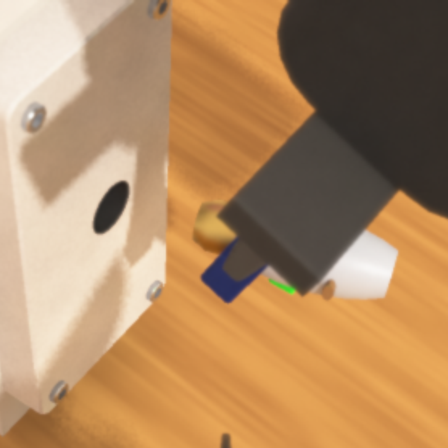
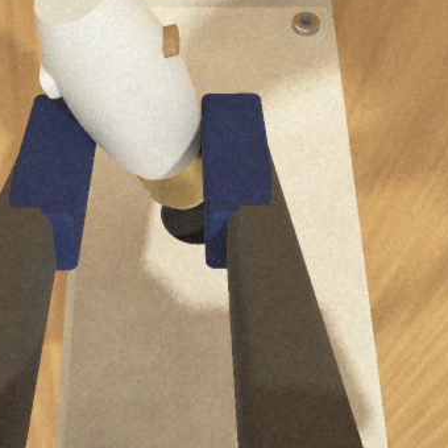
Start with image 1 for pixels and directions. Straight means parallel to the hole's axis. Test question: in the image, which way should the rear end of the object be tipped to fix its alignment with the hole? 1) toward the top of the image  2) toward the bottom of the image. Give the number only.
2
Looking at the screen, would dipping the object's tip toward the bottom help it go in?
No
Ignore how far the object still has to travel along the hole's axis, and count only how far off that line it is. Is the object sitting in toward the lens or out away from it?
in
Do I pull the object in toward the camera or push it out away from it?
Push it out away from the camera, 5.7 mm.
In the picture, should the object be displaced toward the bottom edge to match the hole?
Yes
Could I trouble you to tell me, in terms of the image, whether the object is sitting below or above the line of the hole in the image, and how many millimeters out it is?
Above, 6.0 mm
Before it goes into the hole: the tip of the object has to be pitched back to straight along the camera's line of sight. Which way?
Away from the lens
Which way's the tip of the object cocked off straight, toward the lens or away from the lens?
Toward
